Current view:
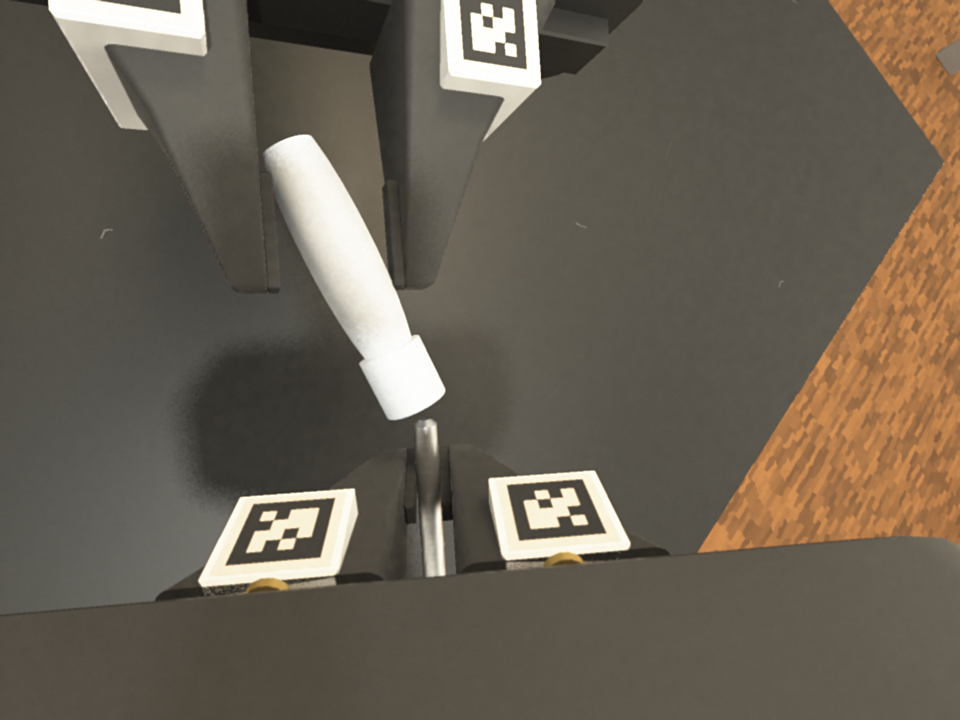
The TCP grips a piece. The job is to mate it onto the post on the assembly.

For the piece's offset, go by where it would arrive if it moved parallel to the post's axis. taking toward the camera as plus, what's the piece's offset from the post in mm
+3.8 mm
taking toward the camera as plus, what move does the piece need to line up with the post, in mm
-3.8 mm
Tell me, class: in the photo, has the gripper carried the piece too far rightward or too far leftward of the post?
It has carried it too far leftward.
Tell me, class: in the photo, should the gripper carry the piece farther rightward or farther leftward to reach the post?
It should carry it farther rightward.
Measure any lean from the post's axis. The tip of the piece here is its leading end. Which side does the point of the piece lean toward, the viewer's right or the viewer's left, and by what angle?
The viewer's right, 22.2°
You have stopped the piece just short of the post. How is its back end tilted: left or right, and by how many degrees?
Left, 22.2°
